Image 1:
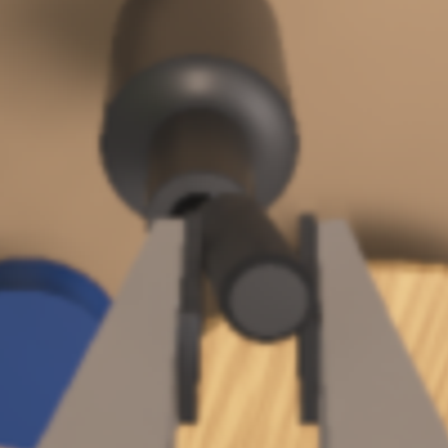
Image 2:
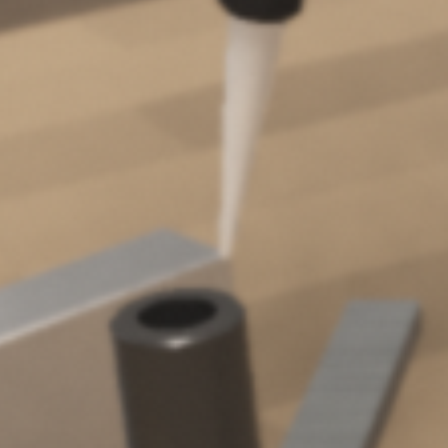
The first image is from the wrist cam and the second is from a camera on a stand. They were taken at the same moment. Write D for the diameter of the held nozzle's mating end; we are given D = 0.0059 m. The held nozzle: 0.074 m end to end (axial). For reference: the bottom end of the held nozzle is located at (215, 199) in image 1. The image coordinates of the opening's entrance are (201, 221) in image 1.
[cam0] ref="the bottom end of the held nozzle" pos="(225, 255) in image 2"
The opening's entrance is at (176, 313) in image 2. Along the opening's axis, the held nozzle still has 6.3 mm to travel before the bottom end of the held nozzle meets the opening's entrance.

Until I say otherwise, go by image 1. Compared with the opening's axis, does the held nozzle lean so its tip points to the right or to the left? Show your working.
Tip at (215, 199)
50 mm back along its center line: (247, 260)
If it were straight, that would be at (224, 365)
The difference has a component of 27.4 px to the right
At about 10.18 px/mm, that's 27.4 / 10.18 = 2.7 mm
Its back end leans asin(2.7 / 50) = 3° that way, so its tip points to the left
=> left

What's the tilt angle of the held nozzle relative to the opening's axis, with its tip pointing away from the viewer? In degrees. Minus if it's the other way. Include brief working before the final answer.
If it were straight, the held nozzle would be seen about 21° from end-on
It's seen about 8° from end-on
Its back end leans 21 - 8 = 13° toward the viewer, so its tip points away from the viewer
=> +13

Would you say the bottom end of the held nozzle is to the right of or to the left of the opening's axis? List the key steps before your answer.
Tip at (215, 199), opening at (201, 221)
Gap along the axis ≈ 6.3 mm
Pushed straight in, it lands at (215, 182)
Its miss has a component of 15.3 px to the right
Scale that way ≈ 7.93 px/mm
Offset = 15.3 / 7.93 = 1.9 mm
=> right

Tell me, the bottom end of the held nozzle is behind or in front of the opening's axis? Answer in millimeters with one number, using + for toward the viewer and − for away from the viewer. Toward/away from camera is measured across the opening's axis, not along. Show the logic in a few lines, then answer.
Image 1: tip at (215, 199), opening at (201, 221)
Image 2: tip at (225, 255), opening at (176, 313)
Let g be the gap along the axis, d the offset away from image 1's camera, and s the offset to the right in image 1
s ≈ 1.9 mm
In image 1 it looks -2.9 mm out along the axis: 0.36 g + 0.93 d - 0.01 s = -2.9
In image 2 it looks 5.3 mm out along the axis: 0.92 g - 0.04 d - 0.39 s = 5.3
Solving: g = 6.3 mm, d = -5.5 mm
=> +5.5

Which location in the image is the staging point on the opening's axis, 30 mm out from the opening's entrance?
(203, 312)

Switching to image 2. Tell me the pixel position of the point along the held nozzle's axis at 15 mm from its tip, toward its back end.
(243, 120)

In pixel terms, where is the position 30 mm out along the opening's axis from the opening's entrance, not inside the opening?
(141, 42)

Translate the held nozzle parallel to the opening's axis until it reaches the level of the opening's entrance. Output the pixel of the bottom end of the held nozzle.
(232, 311)
